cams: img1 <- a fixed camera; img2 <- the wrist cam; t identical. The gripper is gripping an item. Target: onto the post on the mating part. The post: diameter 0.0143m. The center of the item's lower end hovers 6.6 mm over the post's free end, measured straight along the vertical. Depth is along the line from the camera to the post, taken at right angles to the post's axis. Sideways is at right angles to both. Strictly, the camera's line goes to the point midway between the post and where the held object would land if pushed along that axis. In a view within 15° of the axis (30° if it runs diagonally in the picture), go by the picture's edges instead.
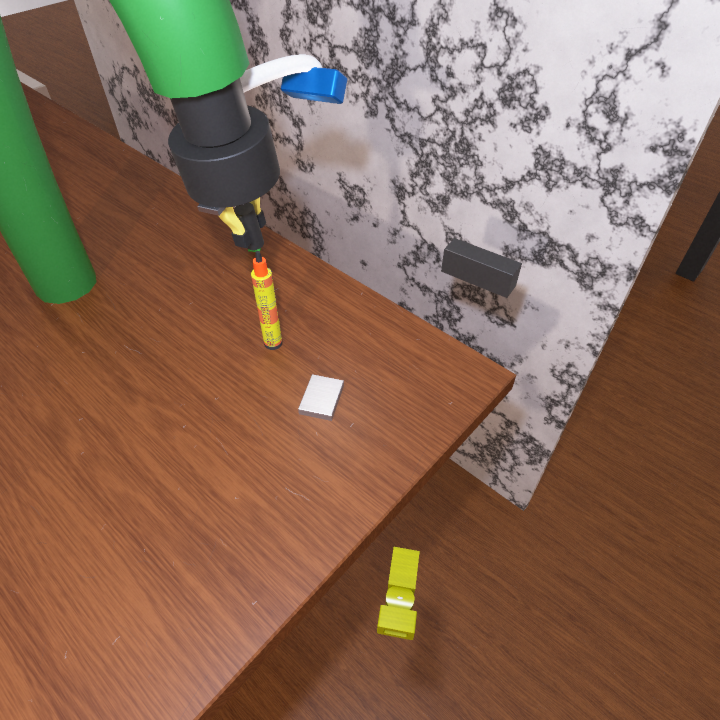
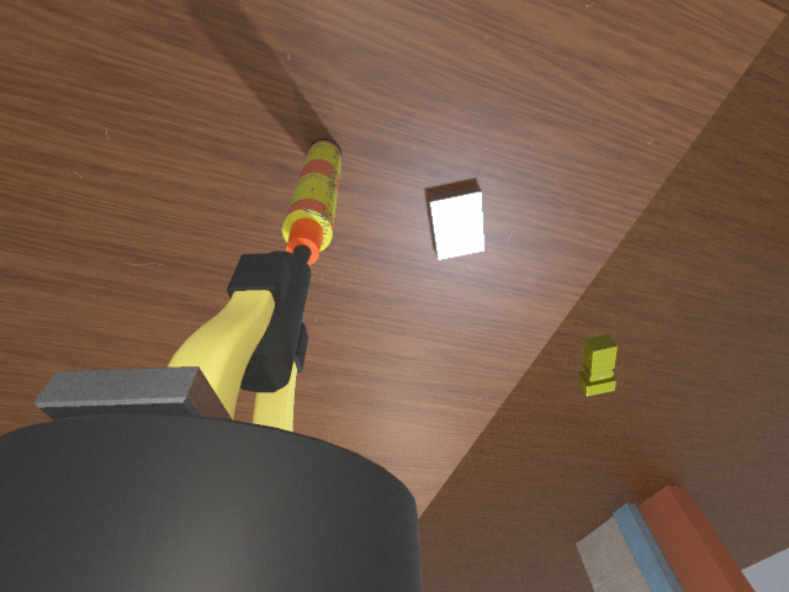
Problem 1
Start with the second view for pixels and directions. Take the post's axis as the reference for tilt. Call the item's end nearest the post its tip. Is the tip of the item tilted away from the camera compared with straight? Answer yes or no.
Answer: no

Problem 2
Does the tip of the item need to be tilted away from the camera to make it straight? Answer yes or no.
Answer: yes

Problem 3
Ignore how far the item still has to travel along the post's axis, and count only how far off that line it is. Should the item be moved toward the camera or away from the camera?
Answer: away from the camera

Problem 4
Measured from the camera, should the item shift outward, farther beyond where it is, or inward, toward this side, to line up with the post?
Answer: Outward
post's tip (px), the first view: (257, 252)
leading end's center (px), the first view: (255, 244)
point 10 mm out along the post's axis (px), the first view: (256, 243)
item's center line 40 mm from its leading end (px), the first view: (244, 211)
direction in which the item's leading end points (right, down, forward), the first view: [0.09, 0.60, 0.79]
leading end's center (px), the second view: (285, 271)
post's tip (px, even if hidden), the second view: (299, 267)
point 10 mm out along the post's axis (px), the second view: (295, 282)
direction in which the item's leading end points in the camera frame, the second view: [-0.02, -0.69, 0.72]
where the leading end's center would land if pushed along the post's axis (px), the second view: (287, 261)
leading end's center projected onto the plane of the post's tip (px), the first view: (256, 249)

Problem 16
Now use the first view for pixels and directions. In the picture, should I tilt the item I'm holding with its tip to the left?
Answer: Yes

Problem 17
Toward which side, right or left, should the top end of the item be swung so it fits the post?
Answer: right
